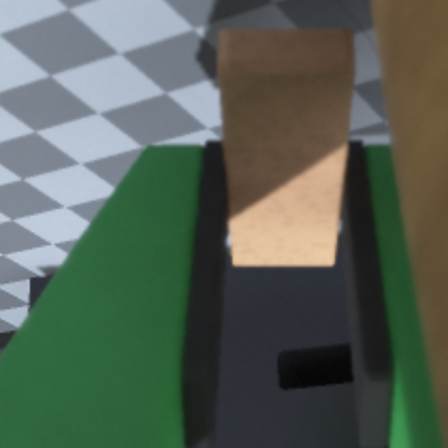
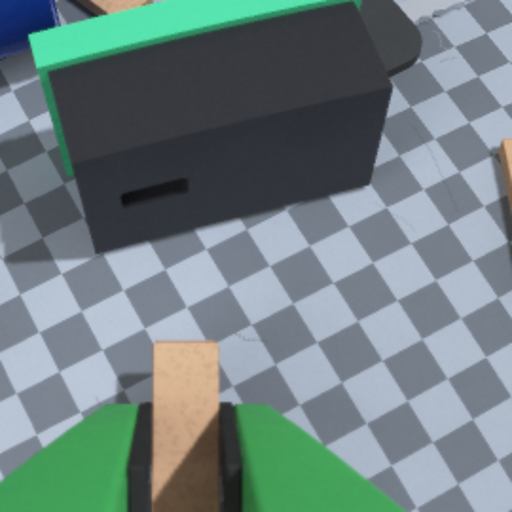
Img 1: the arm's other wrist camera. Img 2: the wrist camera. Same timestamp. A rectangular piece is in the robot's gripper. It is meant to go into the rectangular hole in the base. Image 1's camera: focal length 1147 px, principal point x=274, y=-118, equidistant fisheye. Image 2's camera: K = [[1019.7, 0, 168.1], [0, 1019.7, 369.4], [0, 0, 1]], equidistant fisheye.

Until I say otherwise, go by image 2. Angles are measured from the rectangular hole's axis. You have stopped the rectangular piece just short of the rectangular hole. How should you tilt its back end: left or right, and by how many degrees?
Right, 15.1°

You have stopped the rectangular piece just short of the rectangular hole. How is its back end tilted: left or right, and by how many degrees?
Left, 15.1°

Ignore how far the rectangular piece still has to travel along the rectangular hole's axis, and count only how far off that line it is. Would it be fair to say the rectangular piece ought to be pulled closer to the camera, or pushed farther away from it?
pulled

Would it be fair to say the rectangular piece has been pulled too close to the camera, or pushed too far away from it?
pushed

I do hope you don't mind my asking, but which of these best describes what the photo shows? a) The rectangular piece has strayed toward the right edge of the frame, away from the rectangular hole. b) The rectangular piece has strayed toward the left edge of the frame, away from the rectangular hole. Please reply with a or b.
b

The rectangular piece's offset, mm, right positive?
-2.3 mm

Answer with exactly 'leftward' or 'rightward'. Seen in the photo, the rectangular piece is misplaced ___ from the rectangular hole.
leftward
